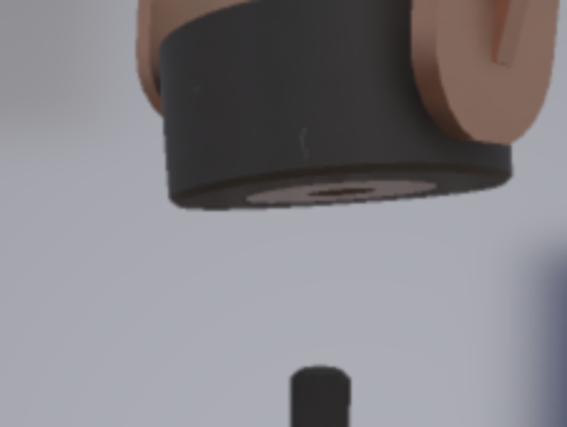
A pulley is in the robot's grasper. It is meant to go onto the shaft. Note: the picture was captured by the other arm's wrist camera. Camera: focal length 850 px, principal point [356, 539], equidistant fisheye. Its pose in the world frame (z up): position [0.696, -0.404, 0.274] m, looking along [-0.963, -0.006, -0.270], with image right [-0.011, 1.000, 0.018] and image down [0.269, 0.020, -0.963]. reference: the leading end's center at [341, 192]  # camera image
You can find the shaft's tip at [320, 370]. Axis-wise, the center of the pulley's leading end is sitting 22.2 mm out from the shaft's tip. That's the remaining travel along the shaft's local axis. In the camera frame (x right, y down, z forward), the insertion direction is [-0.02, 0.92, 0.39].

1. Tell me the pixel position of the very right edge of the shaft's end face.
[342, 370]
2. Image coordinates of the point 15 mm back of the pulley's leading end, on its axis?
[332, 68]
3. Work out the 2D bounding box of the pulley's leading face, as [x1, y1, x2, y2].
[169, 170, 513, 211]
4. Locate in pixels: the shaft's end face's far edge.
[320, 365]
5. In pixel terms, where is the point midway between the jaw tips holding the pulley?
[322, 130]
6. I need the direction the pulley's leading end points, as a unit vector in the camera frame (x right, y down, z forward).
[0.07, 0.95, 0.31]
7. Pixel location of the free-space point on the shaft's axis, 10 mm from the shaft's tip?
[321, 290]
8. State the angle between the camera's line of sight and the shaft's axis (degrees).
78°
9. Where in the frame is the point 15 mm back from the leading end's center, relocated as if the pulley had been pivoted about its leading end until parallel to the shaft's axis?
[343, 66]
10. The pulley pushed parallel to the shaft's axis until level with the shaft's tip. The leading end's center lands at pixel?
[338, 377]
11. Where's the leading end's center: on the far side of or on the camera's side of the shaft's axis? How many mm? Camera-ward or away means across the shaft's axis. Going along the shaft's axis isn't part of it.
camera's side, 4 mm
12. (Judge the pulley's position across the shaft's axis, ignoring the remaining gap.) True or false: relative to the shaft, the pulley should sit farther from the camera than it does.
True
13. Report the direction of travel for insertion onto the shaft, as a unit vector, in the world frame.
[-0.13, 0.00, -0.99]
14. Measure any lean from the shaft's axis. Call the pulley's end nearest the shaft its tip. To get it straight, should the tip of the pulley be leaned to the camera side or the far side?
Lean it 5° to the far side.
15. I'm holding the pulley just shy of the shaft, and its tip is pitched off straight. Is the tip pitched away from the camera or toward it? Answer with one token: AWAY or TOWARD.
TOWARD
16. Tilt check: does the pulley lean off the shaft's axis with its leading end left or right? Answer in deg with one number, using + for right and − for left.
5
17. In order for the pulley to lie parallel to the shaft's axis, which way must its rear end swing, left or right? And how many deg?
right, 5°
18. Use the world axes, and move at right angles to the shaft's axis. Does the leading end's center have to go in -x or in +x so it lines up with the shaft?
-x
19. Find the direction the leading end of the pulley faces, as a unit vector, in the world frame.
[-0.05, 0.09, -1.00]
